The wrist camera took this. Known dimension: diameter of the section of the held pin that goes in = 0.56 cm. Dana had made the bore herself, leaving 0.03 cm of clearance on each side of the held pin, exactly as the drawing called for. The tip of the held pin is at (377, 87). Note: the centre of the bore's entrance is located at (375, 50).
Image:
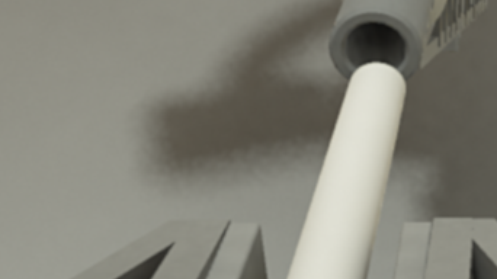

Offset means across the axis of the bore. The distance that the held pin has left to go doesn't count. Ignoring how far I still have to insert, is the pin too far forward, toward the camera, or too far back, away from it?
It's too far back.

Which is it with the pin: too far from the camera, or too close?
Too far from the camera, 3.4 mm.

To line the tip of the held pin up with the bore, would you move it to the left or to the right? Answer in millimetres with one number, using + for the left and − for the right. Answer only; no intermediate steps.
1.2

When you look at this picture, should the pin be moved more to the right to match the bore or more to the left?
left

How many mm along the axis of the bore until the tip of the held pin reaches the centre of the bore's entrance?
1.1 mm

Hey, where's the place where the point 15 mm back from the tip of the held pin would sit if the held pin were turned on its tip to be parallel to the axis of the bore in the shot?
(352, 181)

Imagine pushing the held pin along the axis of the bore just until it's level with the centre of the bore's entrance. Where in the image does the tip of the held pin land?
(379, 81)

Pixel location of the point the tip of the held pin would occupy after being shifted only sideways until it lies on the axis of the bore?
(373, 56)
